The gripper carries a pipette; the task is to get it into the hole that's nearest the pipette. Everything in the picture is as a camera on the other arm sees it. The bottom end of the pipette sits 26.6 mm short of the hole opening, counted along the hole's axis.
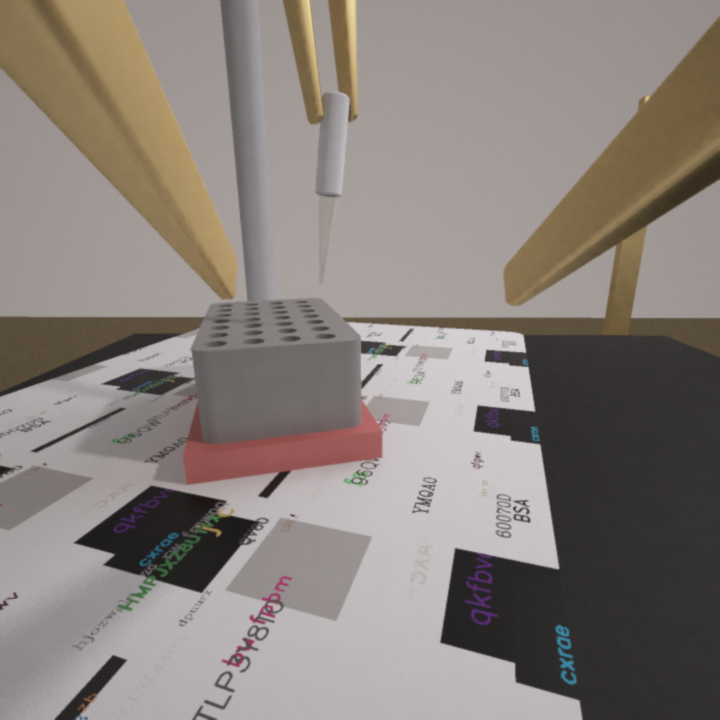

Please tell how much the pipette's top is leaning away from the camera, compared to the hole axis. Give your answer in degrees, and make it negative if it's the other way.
3
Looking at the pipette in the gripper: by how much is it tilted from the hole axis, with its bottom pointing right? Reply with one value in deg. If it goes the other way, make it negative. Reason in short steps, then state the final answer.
Bottom at (321, 284)
50 mm back along its center line: (328, 194)
If it were straight, that would be at (317, 193)
The difference has a component of 10.4 px right
At about 1.8 px/mm, that's 10.4 / 1.8 = 5.8 mm
Its top leans asin(5.8 / 50) = 7° that way, so its bottom points left
So: -7
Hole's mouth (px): (319, 328)
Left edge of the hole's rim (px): (309, 328)
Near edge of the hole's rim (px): (319, 330)
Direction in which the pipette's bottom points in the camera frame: [-0.10, 0.97, 0.24]
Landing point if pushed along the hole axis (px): (322, 328)
